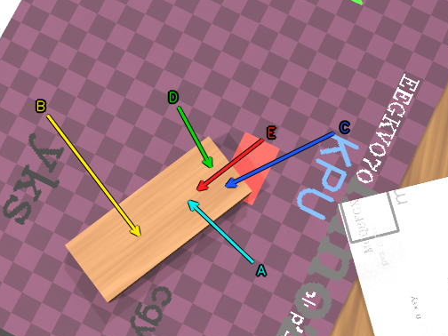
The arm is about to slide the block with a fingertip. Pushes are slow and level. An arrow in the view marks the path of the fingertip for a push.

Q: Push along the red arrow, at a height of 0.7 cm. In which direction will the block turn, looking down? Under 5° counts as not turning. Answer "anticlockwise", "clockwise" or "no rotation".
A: no rotation
